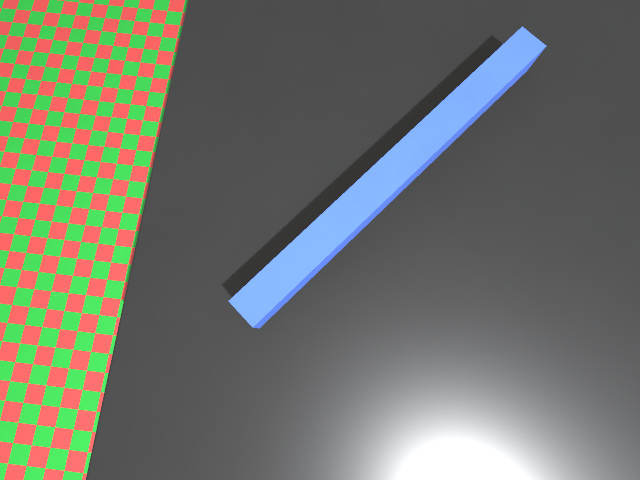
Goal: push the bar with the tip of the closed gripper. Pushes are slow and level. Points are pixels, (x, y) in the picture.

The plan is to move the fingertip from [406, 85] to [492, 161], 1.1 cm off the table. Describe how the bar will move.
It slides, and turns clockwise by about 25° (seen from above).
